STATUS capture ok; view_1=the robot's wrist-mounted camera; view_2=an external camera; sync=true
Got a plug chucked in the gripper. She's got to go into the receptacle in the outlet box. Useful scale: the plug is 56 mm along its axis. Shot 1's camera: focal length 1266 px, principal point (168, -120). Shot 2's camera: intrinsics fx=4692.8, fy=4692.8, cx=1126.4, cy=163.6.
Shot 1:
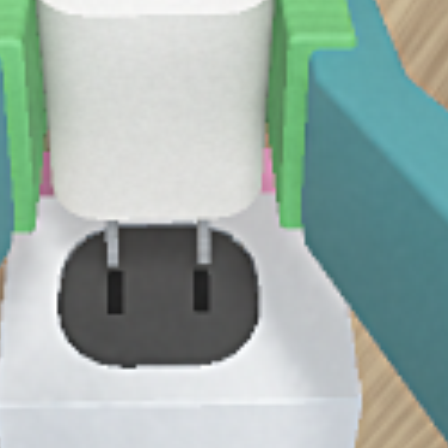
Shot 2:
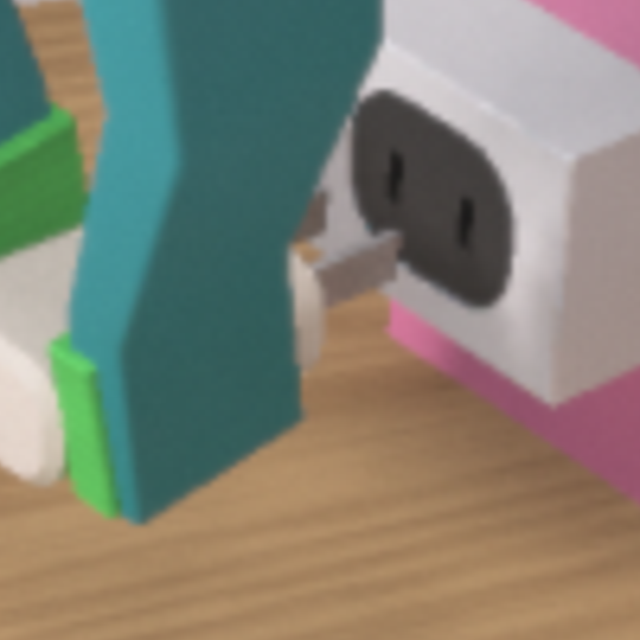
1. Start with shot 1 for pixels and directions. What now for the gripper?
It's lined up and straight, so push it straight in.
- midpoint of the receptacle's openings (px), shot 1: (158, 291)
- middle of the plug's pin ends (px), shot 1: (158, 246)
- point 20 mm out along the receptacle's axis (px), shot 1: (157, 208)
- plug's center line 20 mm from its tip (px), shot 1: (157, 156)
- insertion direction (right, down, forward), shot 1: [0.00, 0.78, 0.63]
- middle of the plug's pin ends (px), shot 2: (360, 230)
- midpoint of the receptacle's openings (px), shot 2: (430, 200)
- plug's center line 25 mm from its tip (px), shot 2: (194, 299)
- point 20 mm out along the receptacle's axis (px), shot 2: (301, 254)
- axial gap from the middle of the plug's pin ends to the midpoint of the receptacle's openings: 11 mm
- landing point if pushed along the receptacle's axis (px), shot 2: (430, 200)
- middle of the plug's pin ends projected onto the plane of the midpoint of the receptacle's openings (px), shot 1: (158, 291)
